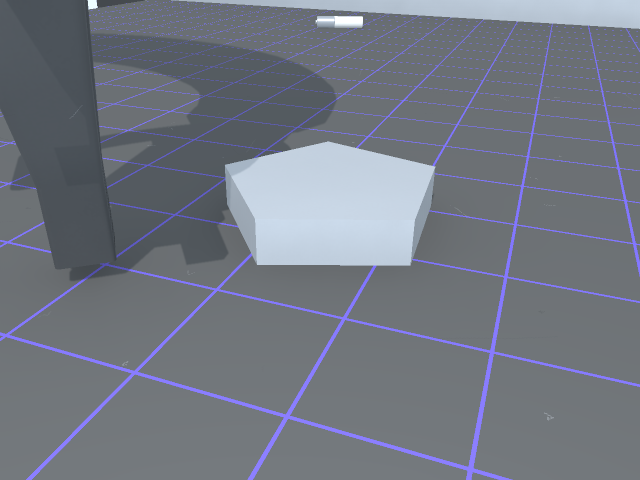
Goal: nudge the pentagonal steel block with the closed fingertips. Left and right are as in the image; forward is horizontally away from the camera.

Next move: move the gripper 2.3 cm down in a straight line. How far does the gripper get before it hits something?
About 0.7 cm
